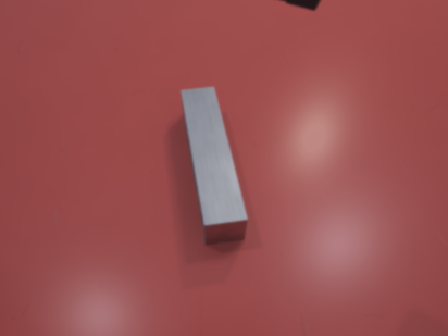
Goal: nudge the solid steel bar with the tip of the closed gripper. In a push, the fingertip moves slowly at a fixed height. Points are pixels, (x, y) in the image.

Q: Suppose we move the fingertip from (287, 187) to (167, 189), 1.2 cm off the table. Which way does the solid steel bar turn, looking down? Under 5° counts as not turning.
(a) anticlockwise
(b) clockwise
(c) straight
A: b

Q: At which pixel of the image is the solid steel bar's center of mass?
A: (209, 158)

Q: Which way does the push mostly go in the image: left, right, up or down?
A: left
